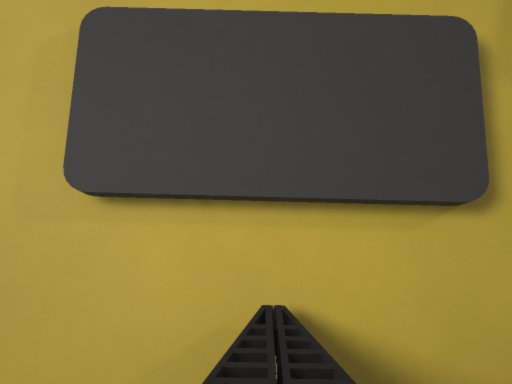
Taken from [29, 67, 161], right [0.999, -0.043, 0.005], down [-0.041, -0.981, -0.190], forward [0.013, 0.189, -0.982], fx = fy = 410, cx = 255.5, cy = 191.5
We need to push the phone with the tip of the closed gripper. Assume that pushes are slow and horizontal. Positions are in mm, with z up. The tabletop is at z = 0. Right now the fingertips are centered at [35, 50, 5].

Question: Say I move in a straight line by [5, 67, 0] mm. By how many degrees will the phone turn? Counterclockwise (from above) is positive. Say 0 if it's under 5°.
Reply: 0
